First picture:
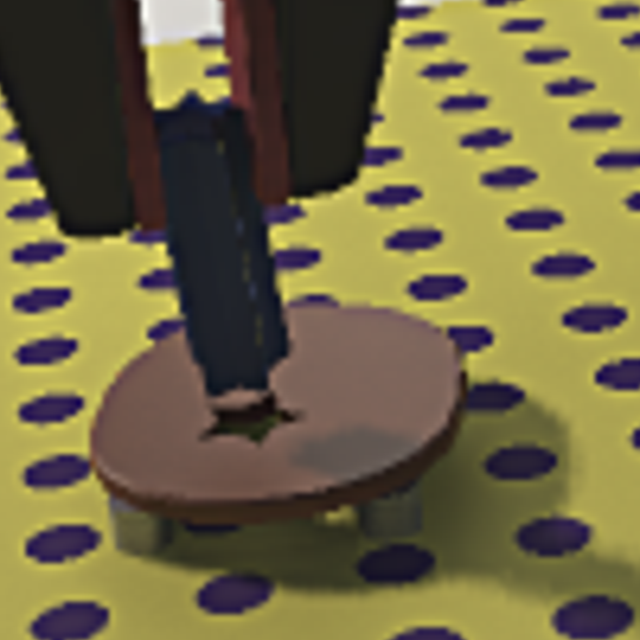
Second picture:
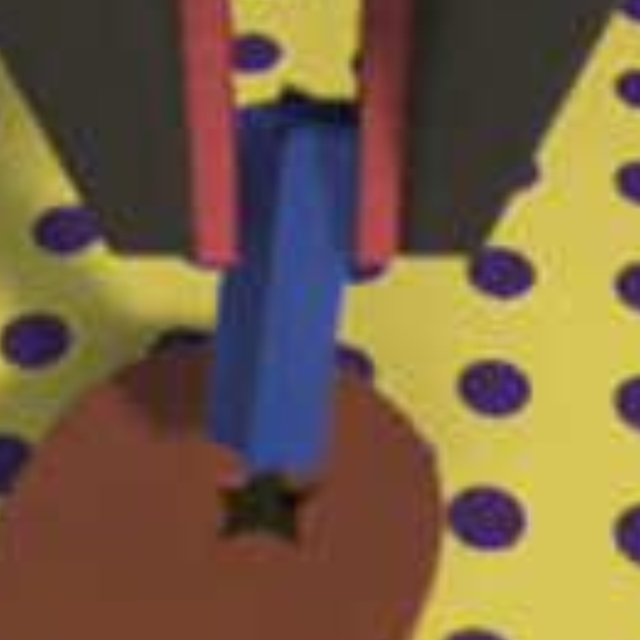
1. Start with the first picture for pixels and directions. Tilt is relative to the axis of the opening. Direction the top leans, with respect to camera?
Toward the camera.
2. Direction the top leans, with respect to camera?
Toward the camera.
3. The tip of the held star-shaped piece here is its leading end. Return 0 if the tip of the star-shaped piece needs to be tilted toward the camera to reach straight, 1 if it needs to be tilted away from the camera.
0
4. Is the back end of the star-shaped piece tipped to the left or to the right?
left
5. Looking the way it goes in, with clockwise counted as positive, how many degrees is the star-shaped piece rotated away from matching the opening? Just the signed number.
-21
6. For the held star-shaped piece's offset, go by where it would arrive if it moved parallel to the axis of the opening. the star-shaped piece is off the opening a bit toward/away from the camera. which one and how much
toward, 1 mm
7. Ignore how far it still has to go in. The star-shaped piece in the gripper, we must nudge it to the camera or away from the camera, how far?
Away from the camera, 1 mm.
